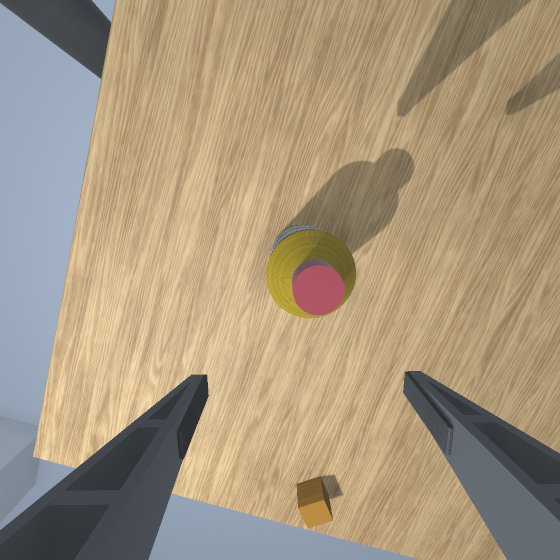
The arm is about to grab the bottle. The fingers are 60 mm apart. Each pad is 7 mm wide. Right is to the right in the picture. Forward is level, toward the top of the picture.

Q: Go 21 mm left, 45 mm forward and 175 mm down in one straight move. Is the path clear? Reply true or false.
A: false
